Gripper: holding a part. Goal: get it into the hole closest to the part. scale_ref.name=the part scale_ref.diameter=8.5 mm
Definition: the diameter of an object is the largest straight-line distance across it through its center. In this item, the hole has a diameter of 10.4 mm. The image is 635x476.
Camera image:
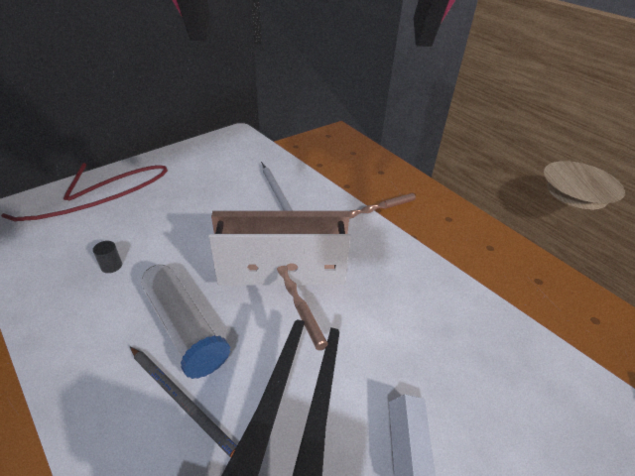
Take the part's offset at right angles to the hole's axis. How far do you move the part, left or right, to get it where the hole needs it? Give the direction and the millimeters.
8 mm right
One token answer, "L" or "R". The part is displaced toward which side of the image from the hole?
L
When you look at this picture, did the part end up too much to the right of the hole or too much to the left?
left
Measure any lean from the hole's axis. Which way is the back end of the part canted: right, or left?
It's canted right.
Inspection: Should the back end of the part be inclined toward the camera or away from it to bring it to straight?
The back end should be inclined 8° away from the camera.
